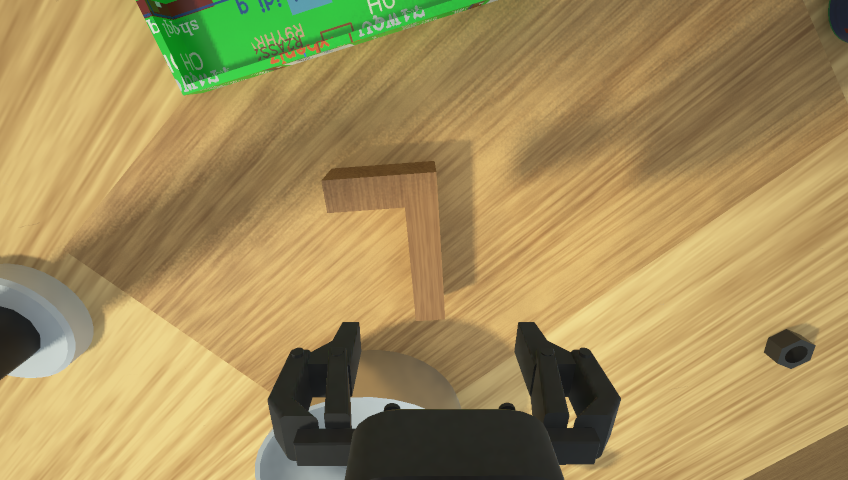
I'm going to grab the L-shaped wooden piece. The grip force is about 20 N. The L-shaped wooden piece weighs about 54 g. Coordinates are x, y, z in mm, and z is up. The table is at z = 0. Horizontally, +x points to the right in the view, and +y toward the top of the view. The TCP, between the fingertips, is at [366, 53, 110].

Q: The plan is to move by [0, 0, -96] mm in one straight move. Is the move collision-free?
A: Yes

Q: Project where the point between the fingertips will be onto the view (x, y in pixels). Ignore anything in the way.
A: [431, 247]

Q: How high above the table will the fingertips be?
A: 14 mm
